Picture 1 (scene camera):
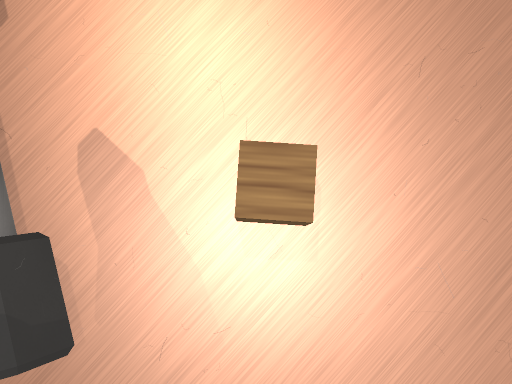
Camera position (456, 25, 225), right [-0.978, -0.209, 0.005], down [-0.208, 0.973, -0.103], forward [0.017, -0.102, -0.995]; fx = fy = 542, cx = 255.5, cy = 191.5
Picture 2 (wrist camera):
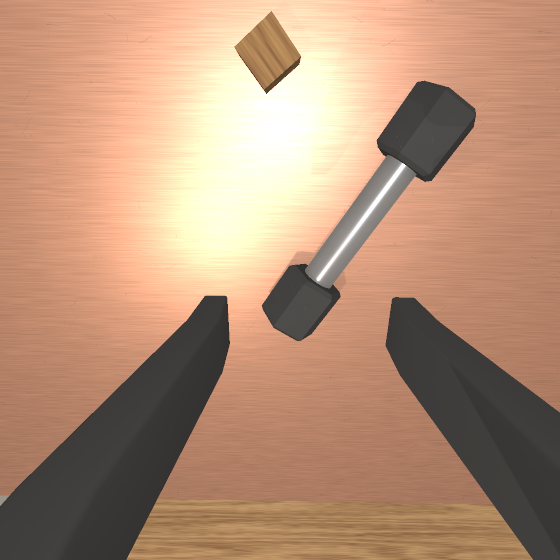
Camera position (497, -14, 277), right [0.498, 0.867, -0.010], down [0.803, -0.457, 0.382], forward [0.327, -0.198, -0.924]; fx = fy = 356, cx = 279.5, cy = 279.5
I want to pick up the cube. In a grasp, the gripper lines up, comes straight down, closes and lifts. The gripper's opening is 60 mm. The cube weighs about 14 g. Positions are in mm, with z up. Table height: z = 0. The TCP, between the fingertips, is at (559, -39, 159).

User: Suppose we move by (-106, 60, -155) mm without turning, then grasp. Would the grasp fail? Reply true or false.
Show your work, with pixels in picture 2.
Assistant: Open fingertips: (251, 38) and (343, 38)
Their height above the table: 4 mm
Way in: a finger hits the cube at (248, 48).
Answer: true
